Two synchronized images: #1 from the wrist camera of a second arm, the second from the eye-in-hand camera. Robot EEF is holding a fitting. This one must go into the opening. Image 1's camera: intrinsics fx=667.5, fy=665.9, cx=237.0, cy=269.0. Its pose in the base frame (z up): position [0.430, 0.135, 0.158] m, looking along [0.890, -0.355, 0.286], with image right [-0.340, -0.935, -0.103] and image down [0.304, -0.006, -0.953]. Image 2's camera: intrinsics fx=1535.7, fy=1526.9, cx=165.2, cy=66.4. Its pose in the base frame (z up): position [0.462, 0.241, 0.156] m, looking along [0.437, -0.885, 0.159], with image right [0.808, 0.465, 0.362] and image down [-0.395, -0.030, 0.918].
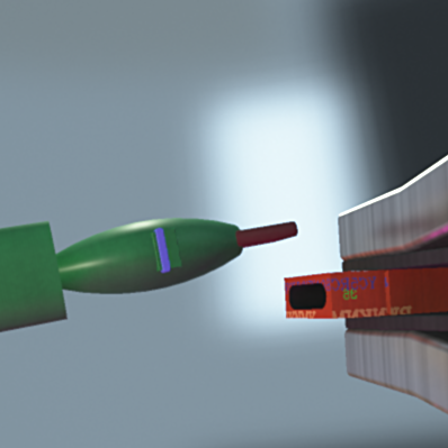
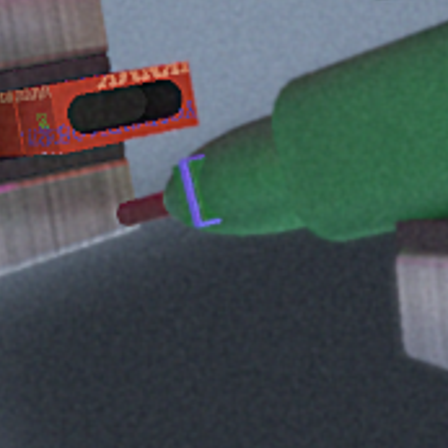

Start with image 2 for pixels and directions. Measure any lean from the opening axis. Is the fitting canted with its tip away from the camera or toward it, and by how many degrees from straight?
Tip toward the camera, 4°

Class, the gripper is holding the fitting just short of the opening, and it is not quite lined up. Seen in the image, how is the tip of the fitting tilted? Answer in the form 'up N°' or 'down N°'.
down 9°

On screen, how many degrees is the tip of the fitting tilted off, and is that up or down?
9°, down

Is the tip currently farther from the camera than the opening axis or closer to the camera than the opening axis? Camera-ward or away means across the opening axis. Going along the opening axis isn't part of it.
farther

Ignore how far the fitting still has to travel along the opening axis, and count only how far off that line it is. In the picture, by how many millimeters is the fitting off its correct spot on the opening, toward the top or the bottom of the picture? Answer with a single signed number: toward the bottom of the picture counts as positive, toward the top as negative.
+11.8 mm

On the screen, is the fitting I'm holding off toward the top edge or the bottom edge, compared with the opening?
bottom
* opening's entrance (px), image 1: (306, 296)
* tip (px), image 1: (285, 231)
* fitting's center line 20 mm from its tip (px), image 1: (179, 250)
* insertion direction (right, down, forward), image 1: [0.93, -0.03, 0.37]
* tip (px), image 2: (163, 206)
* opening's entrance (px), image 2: (126, 106)
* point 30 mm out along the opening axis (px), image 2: (254, 93)
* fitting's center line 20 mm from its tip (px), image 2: (258, 178)
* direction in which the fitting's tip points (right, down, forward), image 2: [-0.50, 0.22, 0.84]
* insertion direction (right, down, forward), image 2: [-0.45, 0.07, 0.89]
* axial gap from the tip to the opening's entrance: 3.0 mm
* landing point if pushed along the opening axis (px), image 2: (151, 205)
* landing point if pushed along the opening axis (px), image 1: (300, 231)

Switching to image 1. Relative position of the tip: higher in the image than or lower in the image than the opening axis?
higher
